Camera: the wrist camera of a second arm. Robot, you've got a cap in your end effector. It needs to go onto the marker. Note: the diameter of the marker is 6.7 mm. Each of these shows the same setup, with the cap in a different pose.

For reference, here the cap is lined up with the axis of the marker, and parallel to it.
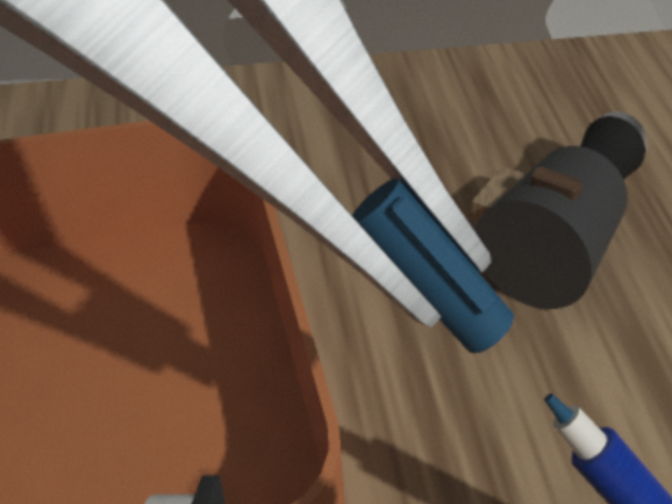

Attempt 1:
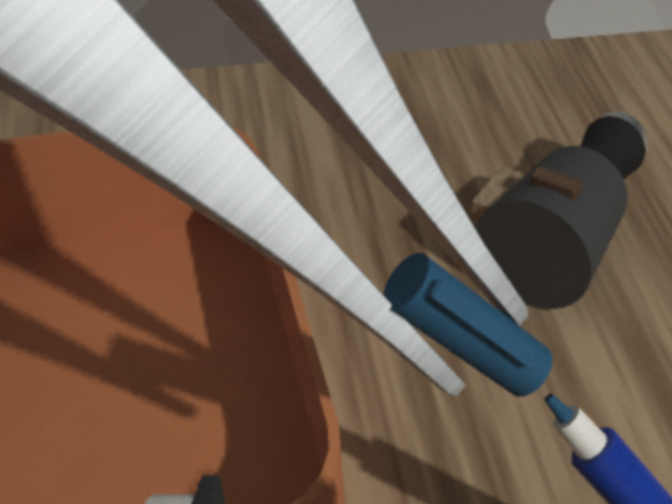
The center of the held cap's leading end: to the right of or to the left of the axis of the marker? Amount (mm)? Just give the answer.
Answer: right, 0.7 mm
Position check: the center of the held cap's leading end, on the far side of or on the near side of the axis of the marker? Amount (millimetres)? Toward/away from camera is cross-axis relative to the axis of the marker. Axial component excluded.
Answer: near side, 2.9 mm
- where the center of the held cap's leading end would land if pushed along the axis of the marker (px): [556, 400]

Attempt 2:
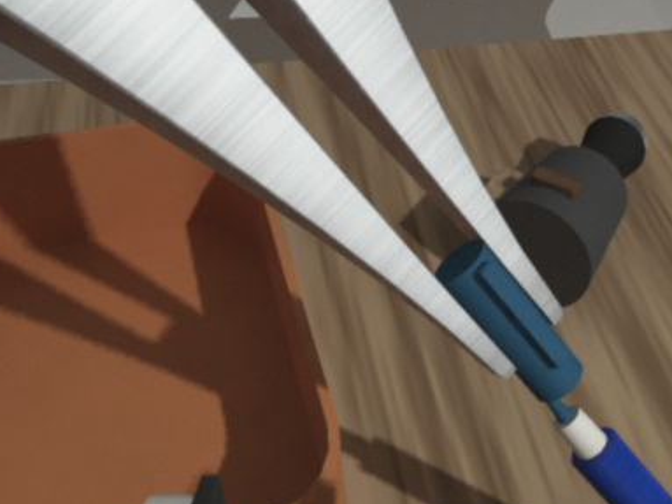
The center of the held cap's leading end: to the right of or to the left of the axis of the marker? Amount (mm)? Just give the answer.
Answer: right, 3.5 mm
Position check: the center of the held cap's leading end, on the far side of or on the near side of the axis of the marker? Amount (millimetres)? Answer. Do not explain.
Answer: far side, 0.8 mm
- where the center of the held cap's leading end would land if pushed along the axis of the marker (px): [560, 383]
